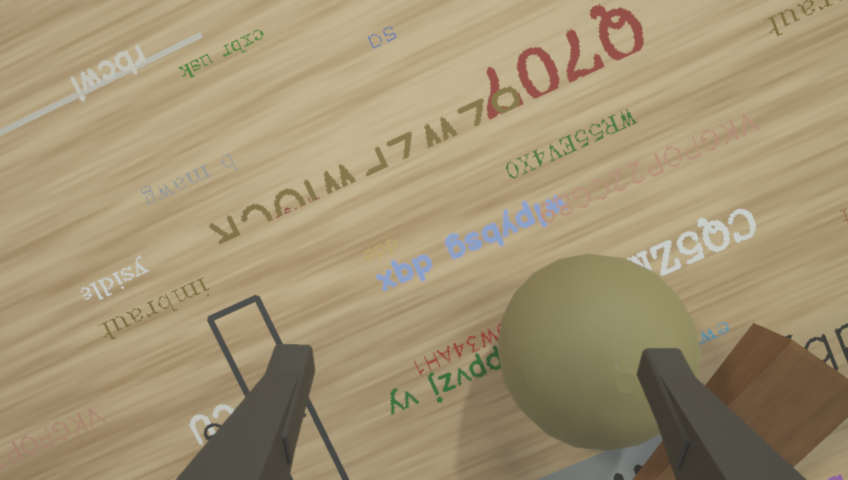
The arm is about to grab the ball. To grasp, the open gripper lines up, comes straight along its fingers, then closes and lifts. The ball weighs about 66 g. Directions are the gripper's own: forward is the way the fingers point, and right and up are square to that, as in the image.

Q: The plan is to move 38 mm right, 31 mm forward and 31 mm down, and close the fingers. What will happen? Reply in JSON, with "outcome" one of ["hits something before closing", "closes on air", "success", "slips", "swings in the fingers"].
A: {"outcome": "success"}

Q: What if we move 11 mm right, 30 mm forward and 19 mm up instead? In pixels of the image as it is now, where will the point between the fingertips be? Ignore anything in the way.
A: (513, 226)

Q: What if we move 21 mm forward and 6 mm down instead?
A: (470, 322)

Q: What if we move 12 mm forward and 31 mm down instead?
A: (468, 416)
